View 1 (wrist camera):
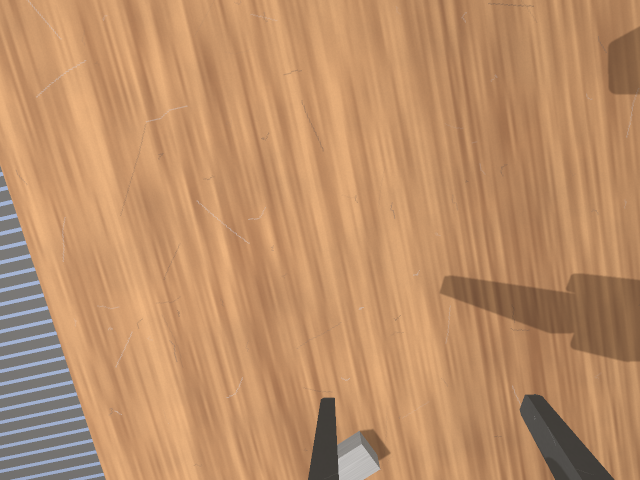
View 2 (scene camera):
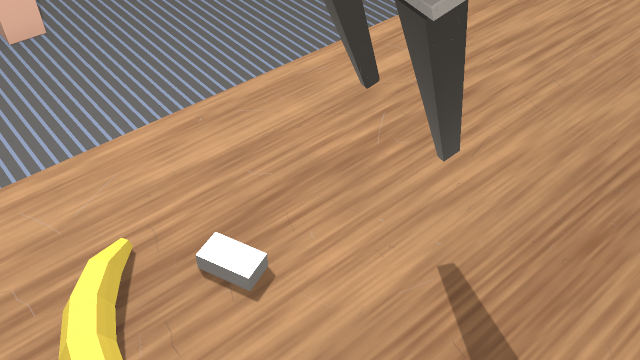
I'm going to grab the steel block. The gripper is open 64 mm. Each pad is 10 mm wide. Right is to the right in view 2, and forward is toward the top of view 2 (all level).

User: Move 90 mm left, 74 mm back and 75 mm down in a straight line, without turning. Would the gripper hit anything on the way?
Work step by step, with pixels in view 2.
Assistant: Path of the gripper's tip: (407, 116) to (228, 318)
Height above the table: 92 mm to 18 mm
Nothing is in the way.
Answer: No
